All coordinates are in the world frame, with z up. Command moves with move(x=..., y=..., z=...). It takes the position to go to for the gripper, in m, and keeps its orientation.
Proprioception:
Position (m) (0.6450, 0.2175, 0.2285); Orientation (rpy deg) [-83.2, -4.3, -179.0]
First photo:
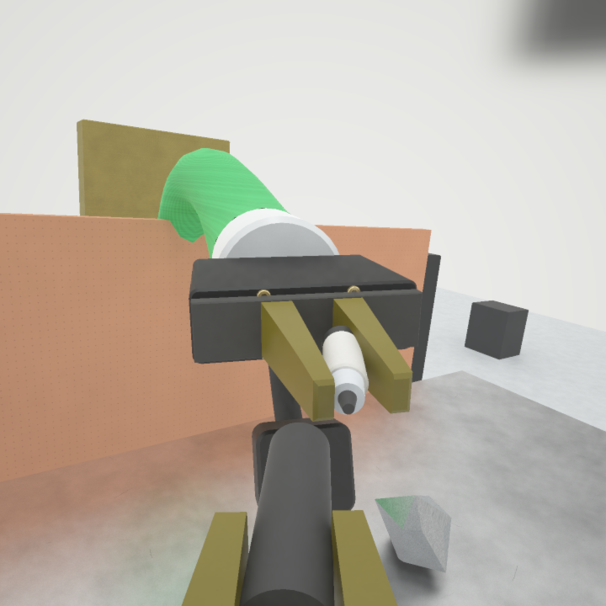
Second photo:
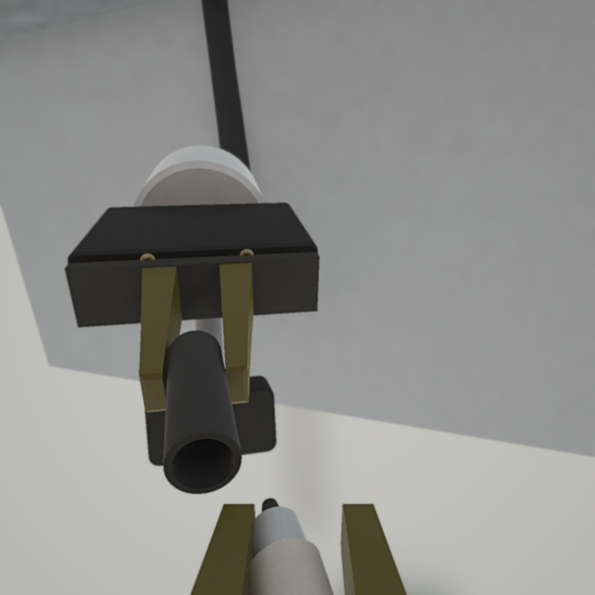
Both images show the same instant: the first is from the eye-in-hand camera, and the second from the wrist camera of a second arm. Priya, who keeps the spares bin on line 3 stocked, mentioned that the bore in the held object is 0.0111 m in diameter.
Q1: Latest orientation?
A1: [-83.2, -4.3, -179.0]
